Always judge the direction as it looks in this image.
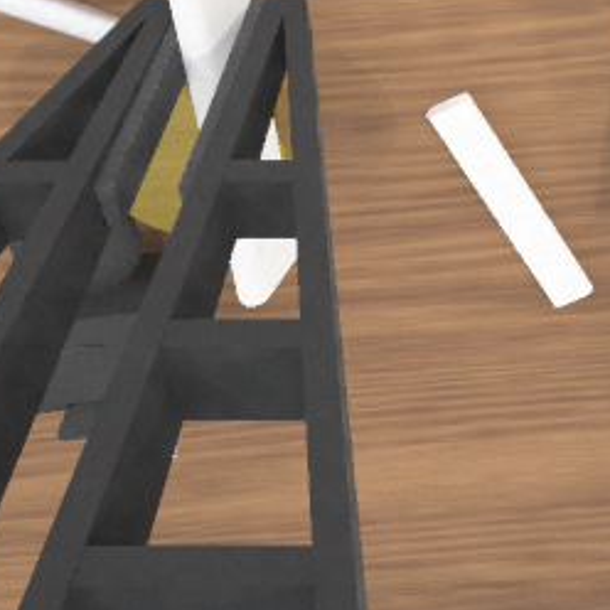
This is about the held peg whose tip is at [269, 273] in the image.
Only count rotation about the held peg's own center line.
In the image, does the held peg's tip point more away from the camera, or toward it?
away
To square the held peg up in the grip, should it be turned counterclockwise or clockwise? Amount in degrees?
counterclockwise, 19 degrees
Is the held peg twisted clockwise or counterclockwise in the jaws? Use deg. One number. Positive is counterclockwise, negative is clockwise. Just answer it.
-19
